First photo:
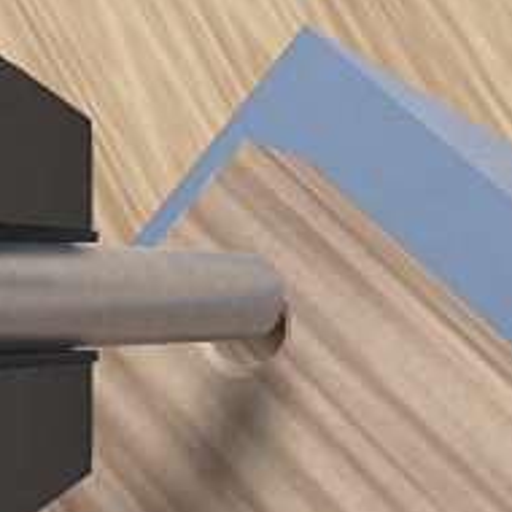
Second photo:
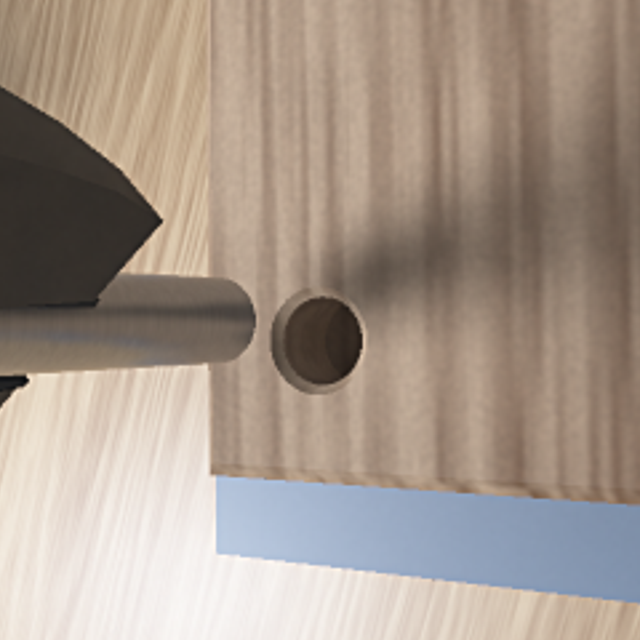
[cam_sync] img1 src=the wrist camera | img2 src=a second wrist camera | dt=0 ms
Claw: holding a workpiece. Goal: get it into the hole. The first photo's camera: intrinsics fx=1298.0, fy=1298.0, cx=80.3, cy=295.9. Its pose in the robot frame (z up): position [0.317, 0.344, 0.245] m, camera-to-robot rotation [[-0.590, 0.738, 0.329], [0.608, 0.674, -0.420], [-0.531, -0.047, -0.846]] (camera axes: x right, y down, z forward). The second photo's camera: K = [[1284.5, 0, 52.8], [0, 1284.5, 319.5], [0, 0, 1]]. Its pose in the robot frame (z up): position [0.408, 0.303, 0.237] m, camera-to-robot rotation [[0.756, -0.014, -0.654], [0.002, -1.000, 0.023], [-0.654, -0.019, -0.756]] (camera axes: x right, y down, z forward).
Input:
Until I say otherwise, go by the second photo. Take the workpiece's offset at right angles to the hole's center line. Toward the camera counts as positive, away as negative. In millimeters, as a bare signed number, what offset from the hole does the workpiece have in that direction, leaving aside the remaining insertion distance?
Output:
-5
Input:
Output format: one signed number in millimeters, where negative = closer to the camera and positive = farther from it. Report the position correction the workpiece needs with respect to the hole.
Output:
-5
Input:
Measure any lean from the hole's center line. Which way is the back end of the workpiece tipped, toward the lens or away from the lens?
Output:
Toward the lens
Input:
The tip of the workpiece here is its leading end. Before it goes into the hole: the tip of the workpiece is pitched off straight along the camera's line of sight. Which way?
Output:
Away from the lens
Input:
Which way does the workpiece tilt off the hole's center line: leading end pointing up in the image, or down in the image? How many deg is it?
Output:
up, 1 deg
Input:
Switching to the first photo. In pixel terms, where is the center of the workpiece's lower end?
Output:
[245, 296]
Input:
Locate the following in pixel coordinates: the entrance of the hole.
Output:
[242, 325]
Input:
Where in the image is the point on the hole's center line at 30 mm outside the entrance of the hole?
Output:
[71, 314]
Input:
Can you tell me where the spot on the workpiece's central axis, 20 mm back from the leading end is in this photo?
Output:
[113, 296]
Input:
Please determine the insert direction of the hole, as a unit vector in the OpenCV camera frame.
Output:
[0.53, 0.05, 0.85]
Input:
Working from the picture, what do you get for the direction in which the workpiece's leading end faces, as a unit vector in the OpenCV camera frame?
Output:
[0.59, 0.00, 0.81]
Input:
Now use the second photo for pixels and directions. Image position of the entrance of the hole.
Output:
[317, 340]
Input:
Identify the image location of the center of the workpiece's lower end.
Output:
[217, 320]
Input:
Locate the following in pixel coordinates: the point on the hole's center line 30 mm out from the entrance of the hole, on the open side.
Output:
[111, 338]
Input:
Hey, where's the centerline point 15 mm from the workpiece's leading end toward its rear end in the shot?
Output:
[123, 320]
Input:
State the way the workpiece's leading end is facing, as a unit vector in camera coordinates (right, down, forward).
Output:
[0.59, 0.00, 0.81]
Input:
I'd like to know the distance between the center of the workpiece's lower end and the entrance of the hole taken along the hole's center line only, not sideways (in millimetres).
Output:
9 mm
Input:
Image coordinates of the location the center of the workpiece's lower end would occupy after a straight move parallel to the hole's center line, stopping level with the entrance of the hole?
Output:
[271, 322]
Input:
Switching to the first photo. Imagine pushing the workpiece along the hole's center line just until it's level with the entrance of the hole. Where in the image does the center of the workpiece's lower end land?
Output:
[286, 301]
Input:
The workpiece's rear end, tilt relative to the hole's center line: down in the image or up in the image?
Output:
down
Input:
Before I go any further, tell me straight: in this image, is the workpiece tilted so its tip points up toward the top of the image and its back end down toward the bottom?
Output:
Yes
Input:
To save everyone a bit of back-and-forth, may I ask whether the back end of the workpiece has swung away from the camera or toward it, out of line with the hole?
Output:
Away
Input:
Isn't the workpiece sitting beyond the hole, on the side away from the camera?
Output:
No
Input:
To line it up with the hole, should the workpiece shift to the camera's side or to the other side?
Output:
the other side
